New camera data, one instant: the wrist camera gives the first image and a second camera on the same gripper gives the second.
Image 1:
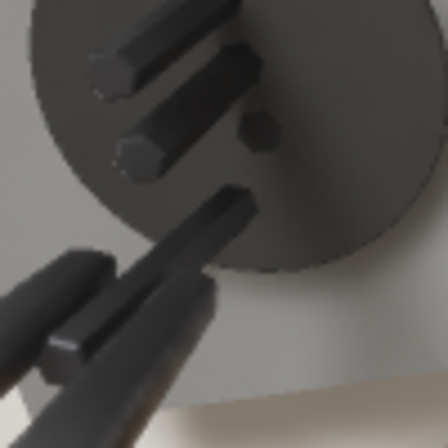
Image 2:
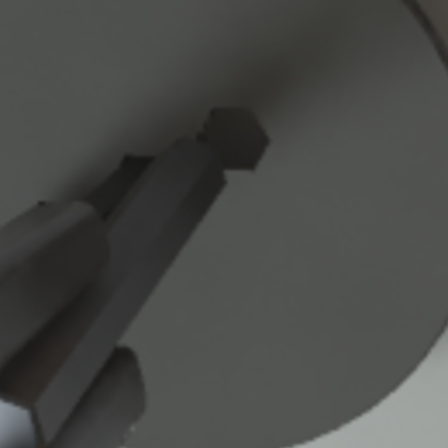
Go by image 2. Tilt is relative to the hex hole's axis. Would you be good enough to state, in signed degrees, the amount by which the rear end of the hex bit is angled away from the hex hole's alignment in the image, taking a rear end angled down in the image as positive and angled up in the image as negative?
+5°
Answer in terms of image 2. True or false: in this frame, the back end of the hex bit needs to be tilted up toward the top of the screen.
True
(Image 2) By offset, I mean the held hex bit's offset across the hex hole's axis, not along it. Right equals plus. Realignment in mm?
-2.2 mm
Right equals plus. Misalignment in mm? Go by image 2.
2.2 mm
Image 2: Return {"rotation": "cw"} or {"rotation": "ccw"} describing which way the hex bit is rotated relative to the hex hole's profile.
{"rotation": "cw"}
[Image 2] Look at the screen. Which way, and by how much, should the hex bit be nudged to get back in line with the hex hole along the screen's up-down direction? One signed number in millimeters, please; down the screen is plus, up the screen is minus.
+3.3 mm
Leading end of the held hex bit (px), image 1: [237, 204]
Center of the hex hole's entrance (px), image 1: [259, 132]
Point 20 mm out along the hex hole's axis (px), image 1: [218, 179]
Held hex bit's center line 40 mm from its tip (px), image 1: [99, 331]
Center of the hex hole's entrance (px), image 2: [233, 139]
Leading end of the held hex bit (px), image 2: [193, 168]
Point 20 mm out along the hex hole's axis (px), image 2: [174, 201]
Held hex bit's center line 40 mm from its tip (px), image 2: [40, 374]
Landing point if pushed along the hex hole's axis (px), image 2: [253, 106]
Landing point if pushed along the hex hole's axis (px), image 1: [278, 152]
